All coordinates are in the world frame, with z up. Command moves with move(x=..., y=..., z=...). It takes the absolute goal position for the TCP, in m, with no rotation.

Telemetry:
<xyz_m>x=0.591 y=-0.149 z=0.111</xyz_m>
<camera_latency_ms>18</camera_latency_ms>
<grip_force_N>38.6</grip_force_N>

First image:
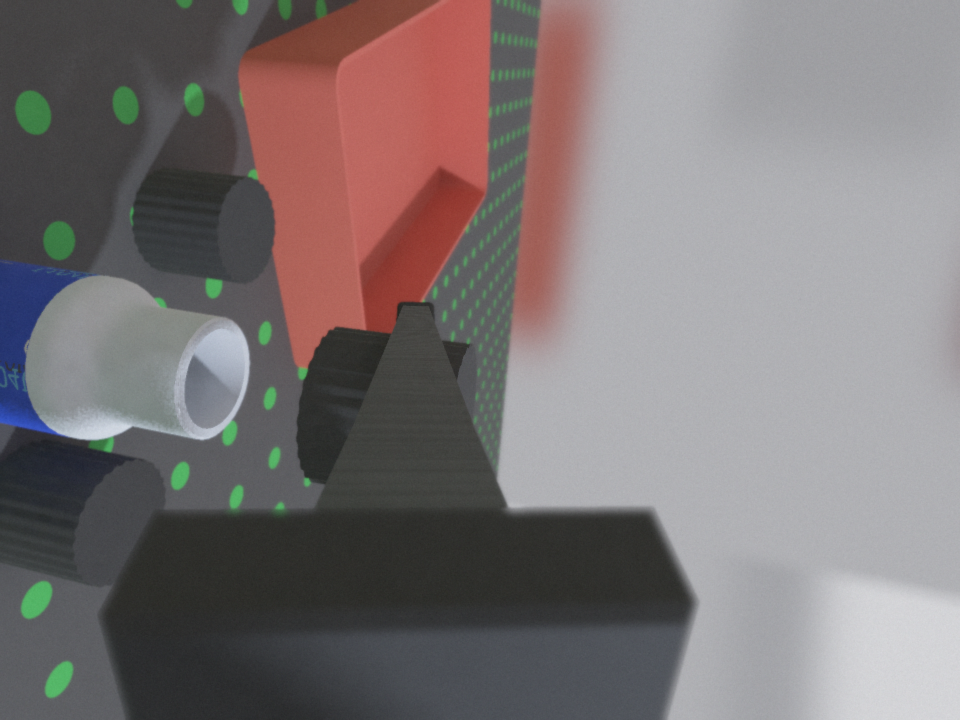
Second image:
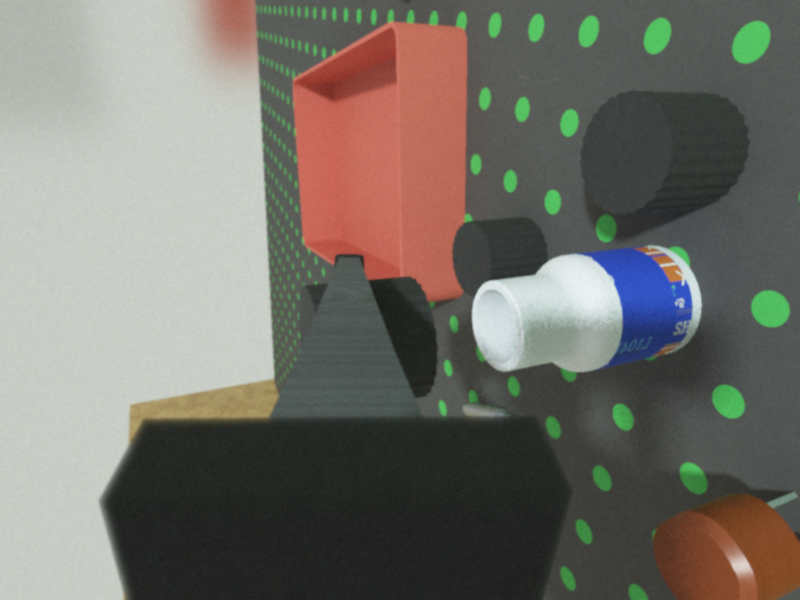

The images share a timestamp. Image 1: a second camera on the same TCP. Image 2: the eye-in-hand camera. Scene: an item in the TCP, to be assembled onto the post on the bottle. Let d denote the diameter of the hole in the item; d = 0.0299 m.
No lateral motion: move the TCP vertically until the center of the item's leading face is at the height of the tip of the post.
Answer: move(x=0.591, y=-0.149, z=0.083)
